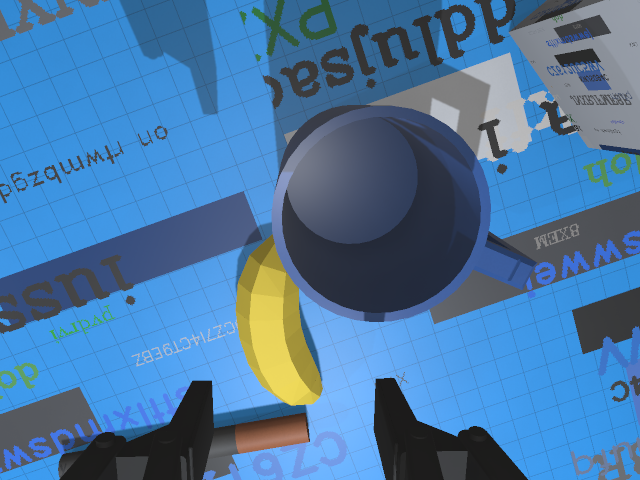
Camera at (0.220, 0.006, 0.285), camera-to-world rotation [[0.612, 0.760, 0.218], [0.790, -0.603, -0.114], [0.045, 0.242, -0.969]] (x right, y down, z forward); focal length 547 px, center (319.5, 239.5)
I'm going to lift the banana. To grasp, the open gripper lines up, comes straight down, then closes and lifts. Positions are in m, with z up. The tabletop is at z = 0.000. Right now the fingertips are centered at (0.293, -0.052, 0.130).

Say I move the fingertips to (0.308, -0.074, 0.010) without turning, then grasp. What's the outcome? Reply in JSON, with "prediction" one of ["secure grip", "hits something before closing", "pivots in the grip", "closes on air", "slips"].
{"prediction": "secure grip"}

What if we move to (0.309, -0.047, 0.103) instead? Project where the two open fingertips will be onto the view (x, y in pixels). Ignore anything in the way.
(263, 389) and (401, 388)

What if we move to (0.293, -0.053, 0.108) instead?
(219, 375) and (362, 373)

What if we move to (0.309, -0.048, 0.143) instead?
(253, 458) and (423, 455)

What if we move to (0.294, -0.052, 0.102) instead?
(227, 369) and (366, 367)
